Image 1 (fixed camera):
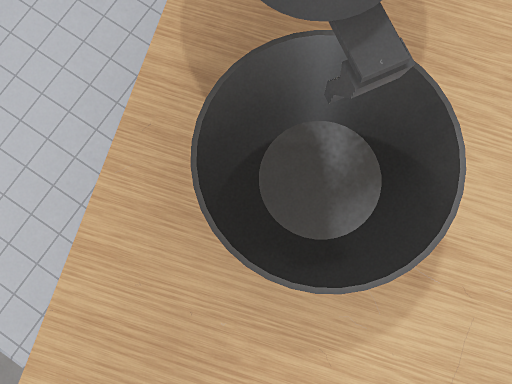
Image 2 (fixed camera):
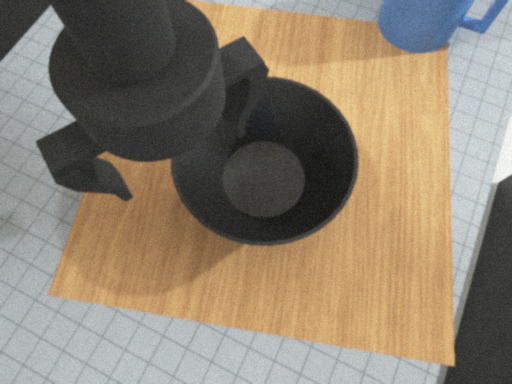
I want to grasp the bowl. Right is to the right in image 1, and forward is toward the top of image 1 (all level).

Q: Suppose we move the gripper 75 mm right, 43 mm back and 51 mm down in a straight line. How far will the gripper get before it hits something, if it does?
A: About 83 mm
